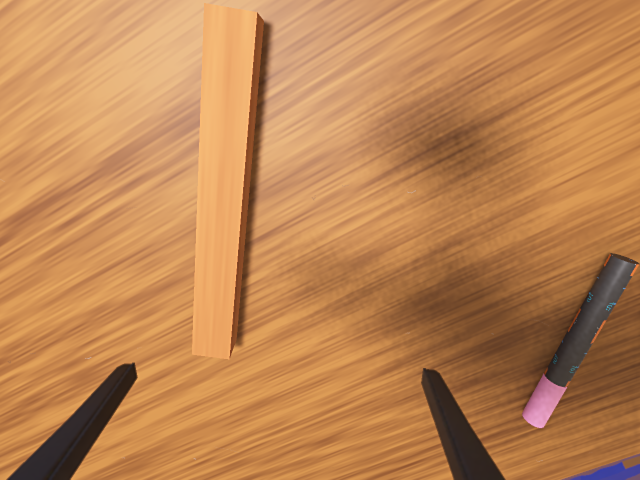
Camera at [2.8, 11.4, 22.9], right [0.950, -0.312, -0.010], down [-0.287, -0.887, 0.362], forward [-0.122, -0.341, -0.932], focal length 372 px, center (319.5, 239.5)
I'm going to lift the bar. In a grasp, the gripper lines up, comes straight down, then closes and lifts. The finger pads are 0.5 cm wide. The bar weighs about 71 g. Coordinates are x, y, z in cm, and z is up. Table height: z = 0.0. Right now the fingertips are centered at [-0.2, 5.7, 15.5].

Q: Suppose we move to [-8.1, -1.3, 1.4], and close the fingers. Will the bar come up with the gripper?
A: Yes

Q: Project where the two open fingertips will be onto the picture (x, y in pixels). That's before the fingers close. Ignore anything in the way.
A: [179, 335] and [281, 337]

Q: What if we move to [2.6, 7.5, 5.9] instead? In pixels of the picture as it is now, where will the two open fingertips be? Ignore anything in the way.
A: [268, 182] and [422, 184]

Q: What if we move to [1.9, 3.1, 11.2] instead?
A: [274, 330] and [465, 334]

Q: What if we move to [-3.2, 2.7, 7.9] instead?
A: [186, 322] and [335, 325]

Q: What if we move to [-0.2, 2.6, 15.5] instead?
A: [189, 454] and [446, 459]

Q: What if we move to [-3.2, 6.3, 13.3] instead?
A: [77, 329] and [307, 333]

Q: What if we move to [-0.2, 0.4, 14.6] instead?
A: [228, 475] and [450, 479]
